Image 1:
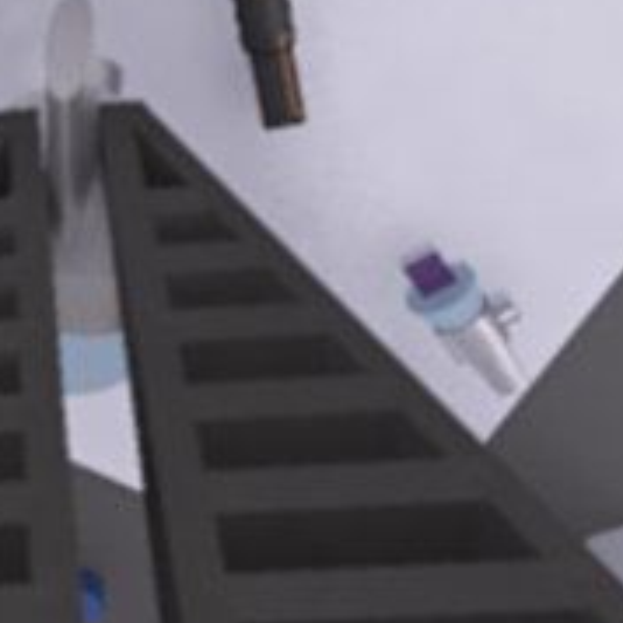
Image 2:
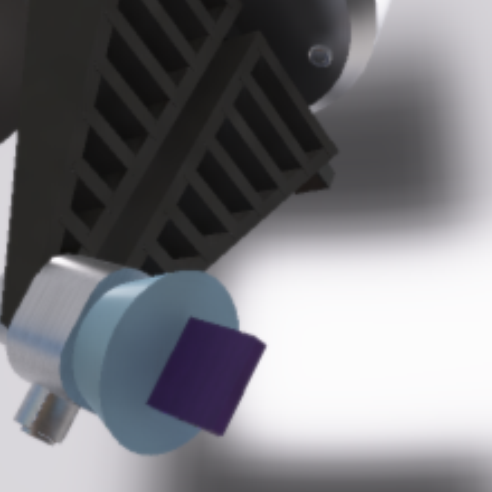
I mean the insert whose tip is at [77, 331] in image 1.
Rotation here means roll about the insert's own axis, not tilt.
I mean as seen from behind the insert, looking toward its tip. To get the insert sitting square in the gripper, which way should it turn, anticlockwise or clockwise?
anticlockwise

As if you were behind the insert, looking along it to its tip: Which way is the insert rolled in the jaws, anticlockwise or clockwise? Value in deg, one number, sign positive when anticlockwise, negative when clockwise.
-10.6

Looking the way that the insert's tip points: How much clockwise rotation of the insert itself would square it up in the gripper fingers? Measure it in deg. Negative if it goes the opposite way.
-10.6

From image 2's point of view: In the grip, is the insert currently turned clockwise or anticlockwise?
anticlockwise
